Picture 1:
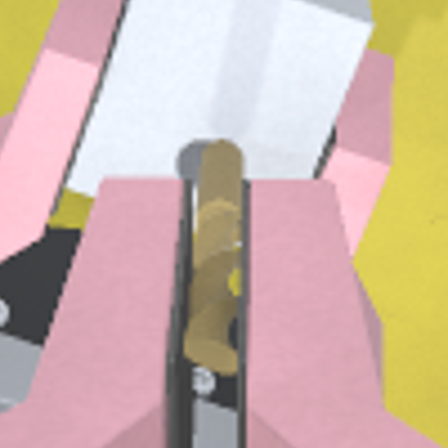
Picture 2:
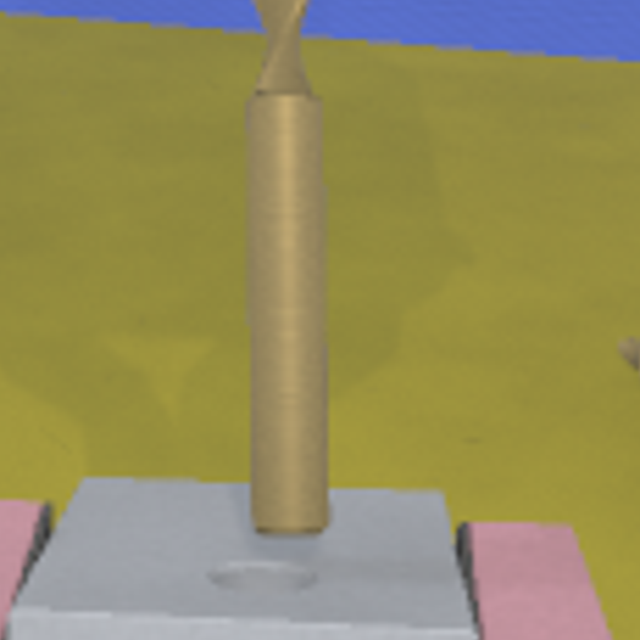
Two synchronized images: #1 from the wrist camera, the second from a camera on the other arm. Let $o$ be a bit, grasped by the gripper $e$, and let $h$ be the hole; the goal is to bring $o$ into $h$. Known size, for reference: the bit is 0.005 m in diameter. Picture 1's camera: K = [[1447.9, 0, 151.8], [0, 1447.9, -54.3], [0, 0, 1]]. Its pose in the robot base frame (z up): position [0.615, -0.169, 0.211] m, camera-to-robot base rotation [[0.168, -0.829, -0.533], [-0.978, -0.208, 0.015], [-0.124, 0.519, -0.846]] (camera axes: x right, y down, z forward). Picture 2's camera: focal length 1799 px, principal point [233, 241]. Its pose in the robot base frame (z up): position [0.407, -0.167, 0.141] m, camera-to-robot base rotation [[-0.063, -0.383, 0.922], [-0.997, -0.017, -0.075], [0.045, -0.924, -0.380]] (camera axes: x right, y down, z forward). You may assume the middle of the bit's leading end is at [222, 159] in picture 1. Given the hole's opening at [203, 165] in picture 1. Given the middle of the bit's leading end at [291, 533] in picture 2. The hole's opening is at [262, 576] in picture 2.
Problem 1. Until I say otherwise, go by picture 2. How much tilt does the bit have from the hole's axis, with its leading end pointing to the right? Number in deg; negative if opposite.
+3

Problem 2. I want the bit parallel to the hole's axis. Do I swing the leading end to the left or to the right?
Left

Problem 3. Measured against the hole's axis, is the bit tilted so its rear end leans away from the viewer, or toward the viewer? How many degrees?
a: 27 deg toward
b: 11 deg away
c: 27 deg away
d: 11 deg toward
b

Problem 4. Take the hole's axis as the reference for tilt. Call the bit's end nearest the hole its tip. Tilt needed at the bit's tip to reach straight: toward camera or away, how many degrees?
Away, 11°

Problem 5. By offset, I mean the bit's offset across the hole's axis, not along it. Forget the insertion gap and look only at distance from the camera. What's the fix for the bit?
Move it toward the camera.
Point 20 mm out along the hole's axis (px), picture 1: [196, 245]
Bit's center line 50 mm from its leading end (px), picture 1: [215, 300]
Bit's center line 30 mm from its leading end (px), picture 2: [283, 64]
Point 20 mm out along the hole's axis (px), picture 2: [273, 257]
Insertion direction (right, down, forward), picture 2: [-0.03, 0.99, 0.12]
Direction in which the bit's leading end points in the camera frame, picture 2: [0.01, 1.00, -0.07]
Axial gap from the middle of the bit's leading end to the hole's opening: 2 mm
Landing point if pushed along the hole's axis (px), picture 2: [290, 566]
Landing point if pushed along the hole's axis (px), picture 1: [223, 152]

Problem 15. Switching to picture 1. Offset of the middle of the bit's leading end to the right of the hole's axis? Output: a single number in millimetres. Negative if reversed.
+2

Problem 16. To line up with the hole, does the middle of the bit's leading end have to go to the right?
No
